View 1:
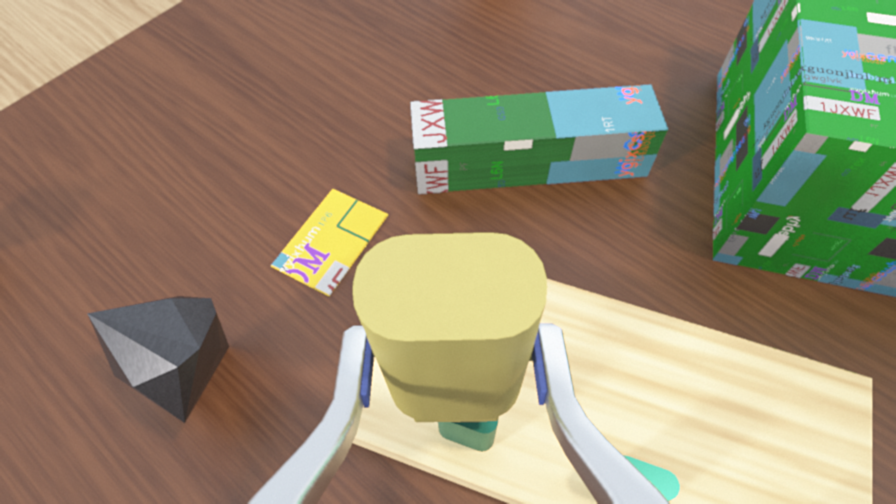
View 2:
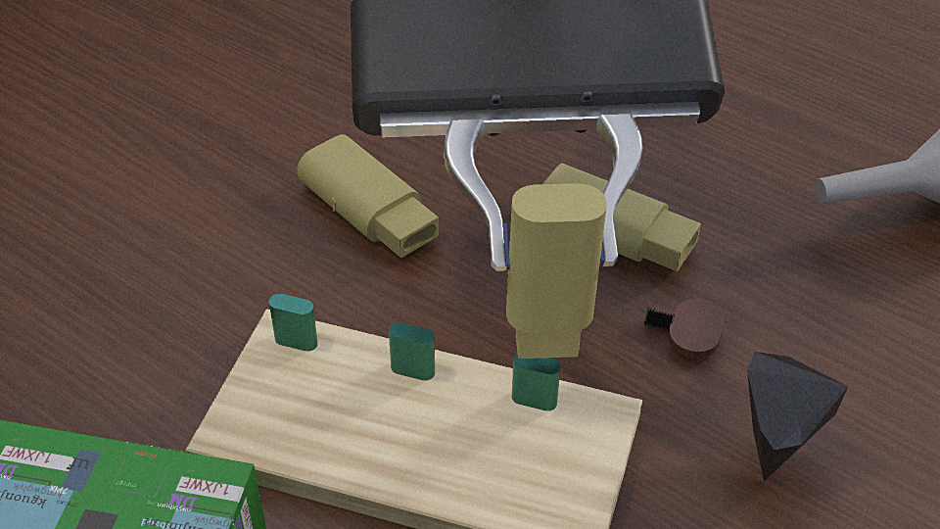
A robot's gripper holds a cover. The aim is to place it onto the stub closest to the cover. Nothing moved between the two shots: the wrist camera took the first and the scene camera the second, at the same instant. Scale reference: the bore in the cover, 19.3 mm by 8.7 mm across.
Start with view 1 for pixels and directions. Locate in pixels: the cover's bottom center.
[456, 399]
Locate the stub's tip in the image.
[467, 413]
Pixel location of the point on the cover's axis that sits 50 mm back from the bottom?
[452, 332]
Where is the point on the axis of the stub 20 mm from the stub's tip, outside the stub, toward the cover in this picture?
[468, 391]
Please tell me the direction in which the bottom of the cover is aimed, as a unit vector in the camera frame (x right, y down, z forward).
[0.03, 0.49, 0.87]
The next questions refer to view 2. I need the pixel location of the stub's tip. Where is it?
[536, 363]
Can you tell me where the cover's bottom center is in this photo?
[546, 346]
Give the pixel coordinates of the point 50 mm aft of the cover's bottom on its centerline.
[555, 250]
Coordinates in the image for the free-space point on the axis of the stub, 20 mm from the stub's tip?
[539, 328]
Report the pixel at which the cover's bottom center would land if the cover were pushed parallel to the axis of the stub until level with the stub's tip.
[545, 364]
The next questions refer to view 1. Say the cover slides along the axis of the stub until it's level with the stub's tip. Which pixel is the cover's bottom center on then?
[456, 410]
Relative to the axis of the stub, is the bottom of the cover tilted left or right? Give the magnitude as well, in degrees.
Right, 0.7 deg
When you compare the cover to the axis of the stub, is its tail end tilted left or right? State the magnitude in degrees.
Left, 0.7 deg
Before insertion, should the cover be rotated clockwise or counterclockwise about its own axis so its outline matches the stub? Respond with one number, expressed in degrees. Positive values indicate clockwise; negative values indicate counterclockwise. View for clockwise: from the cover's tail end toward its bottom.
20.9
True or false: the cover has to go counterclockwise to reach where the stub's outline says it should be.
False.
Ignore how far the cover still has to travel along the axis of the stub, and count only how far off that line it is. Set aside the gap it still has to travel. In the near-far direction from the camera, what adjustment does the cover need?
Move it nearer the camera.
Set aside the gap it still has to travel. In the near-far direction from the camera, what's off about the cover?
It's too far from the camera.
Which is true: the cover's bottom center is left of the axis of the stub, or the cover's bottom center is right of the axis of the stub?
Left
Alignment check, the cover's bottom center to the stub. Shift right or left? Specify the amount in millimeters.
Right, 3.2 mm
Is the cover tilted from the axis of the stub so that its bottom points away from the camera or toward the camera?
Away
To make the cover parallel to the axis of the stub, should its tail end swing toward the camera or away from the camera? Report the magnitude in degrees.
Away, 2.1 deg
